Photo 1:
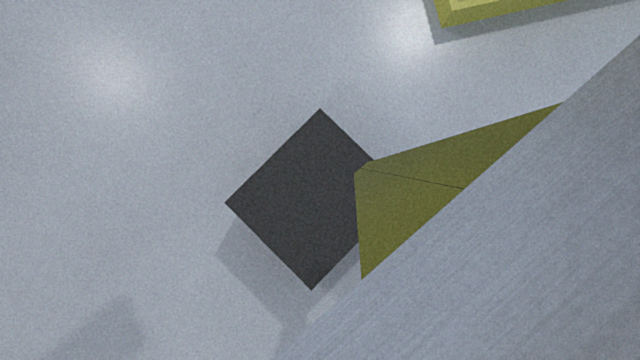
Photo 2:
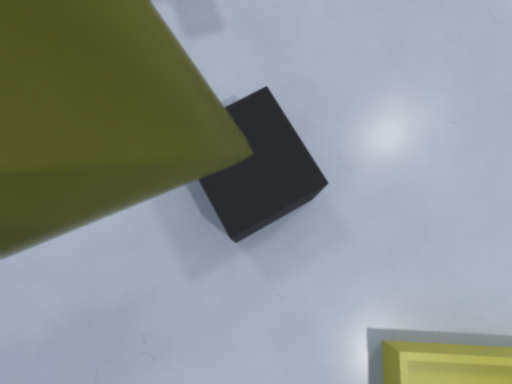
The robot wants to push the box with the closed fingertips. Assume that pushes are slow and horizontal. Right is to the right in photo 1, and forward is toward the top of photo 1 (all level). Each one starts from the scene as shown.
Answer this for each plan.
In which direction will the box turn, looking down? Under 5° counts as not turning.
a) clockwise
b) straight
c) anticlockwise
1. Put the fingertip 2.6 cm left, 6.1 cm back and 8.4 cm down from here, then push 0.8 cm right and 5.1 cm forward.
c
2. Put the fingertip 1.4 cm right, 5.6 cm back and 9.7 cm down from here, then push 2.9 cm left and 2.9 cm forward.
a
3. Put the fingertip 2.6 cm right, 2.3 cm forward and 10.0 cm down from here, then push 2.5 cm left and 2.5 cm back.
a
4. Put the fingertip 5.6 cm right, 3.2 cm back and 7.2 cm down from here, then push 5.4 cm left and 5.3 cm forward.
c
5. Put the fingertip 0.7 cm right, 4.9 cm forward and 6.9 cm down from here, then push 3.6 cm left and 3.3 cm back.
c
